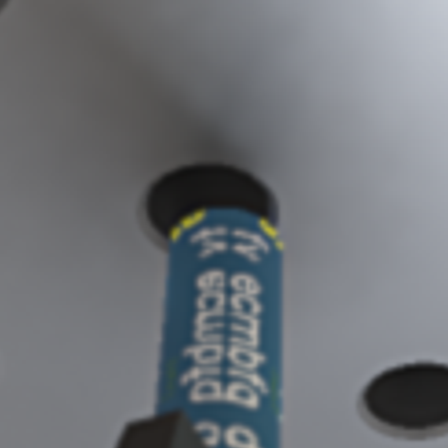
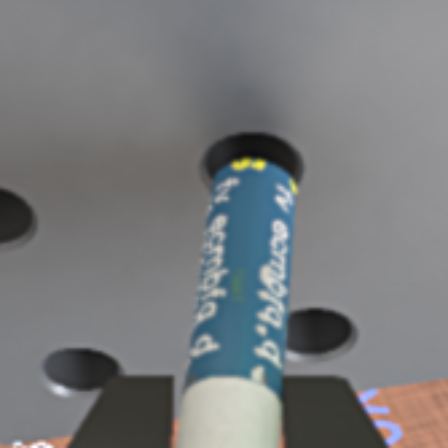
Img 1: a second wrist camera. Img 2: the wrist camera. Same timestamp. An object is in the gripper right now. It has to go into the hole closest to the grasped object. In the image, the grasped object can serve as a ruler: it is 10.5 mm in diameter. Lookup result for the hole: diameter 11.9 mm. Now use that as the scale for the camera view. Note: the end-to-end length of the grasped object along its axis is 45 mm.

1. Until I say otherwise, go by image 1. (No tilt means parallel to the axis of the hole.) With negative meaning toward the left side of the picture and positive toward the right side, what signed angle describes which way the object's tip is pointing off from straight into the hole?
+1.9°

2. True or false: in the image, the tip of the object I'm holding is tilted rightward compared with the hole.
True

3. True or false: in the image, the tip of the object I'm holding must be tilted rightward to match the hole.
False

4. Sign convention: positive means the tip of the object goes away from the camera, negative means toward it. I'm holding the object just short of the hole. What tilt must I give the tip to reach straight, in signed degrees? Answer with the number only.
-4.9

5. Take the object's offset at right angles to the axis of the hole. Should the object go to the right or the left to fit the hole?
It should go to the left.

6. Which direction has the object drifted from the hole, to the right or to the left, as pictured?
It has drifted to the right.
